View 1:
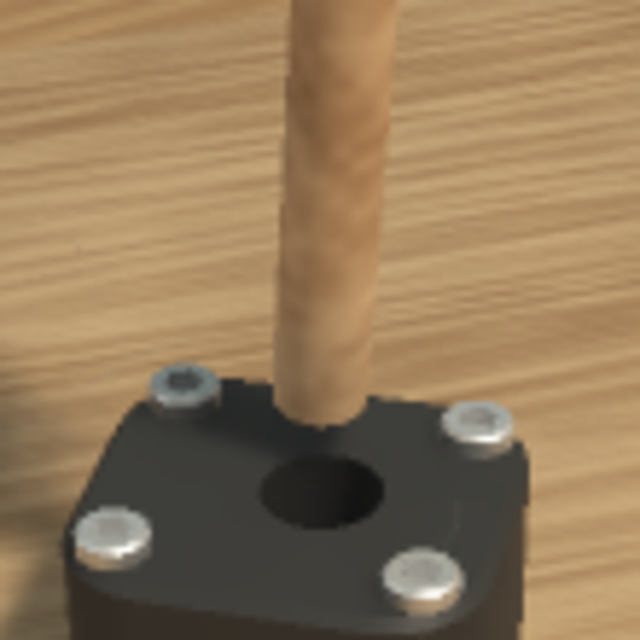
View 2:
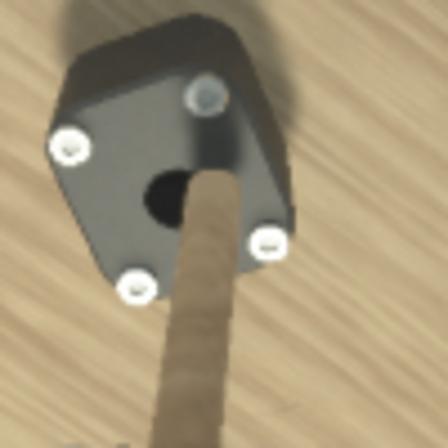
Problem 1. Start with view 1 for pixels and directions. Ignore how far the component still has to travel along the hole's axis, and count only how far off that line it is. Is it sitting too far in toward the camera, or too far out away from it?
Too far out away from it
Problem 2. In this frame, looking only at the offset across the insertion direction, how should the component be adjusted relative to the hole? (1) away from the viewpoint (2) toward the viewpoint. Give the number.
2
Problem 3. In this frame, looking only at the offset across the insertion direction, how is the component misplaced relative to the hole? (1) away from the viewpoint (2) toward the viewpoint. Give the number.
1
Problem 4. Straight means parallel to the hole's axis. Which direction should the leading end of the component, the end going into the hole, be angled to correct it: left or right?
right
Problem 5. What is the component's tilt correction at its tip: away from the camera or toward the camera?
The tip needs 7° toward the camera.
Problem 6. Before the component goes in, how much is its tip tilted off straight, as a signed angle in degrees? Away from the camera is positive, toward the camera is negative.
+7°
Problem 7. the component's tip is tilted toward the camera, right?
no
